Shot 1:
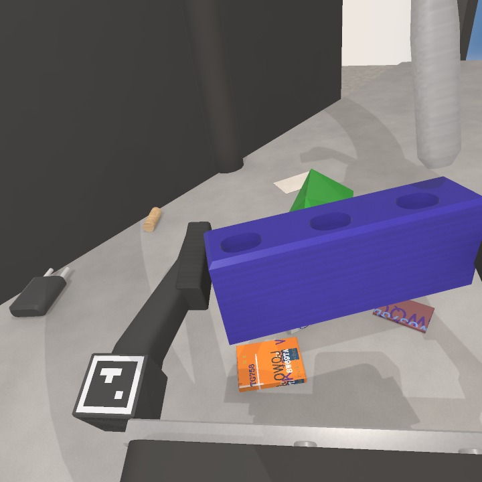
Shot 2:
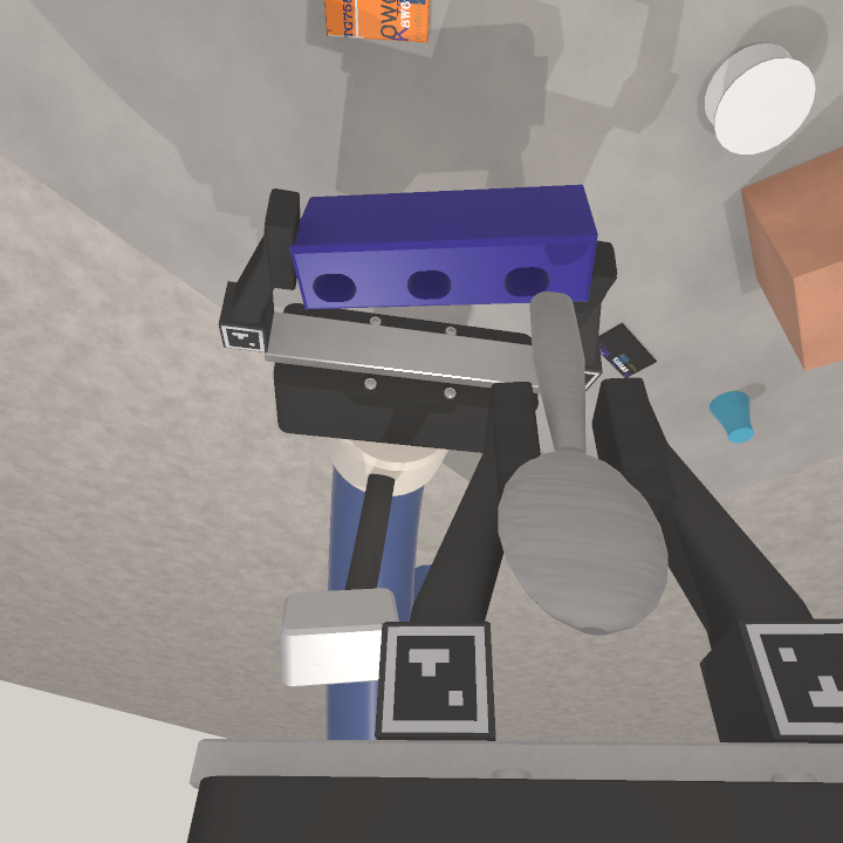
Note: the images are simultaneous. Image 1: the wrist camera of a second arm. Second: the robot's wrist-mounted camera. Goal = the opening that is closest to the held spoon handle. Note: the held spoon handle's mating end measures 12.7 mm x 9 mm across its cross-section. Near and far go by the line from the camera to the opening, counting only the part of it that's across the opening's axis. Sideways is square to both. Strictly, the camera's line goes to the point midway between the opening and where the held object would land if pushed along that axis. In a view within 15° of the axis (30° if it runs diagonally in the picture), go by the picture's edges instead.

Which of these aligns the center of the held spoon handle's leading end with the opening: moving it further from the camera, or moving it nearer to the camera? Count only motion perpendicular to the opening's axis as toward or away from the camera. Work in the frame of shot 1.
Nearer

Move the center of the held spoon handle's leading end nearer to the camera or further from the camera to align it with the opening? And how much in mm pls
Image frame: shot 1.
Nearer, 3.9 mm

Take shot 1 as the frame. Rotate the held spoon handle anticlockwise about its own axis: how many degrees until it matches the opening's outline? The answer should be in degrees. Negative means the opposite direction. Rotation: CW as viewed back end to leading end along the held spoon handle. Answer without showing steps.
6.4

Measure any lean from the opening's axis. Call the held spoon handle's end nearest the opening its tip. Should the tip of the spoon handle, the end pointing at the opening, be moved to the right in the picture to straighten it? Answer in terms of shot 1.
No

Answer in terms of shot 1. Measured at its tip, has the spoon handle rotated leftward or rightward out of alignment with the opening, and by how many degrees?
Rightward, 9.1°

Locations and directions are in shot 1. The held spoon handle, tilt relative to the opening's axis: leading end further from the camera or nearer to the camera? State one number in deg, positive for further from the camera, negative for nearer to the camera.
-7.3

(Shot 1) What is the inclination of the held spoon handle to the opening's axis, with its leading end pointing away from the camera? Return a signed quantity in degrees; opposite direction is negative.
-7.3

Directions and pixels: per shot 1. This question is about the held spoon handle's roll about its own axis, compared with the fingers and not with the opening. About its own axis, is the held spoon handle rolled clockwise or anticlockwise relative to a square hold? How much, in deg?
Clockwise, 7.1°

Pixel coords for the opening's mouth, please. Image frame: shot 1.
[417, 200]

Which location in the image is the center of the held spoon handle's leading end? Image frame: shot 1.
[439, 165]

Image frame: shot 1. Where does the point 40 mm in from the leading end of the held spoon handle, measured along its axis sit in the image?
[434, 27]

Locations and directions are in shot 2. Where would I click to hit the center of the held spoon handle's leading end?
[550, 301]

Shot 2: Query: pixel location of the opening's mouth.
[526, 282]

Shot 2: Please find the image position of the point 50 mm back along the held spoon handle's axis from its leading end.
[561, 384]

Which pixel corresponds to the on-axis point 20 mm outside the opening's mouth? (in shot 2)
[531, 319]

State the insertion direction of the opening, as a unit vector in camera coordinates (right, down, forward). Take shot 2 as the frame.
[0.06, -0.71, 0.70]

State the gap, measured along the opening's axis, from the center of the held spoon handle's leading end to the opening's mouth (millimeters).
11.1 mm

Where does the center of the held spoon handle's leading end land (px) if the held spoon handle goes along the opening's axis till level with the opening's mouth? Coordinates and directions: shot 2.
[547, 281]

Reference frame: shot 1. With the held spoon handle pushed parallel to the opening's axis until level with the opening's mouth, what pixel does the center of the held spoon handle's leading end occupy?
[434, 196]
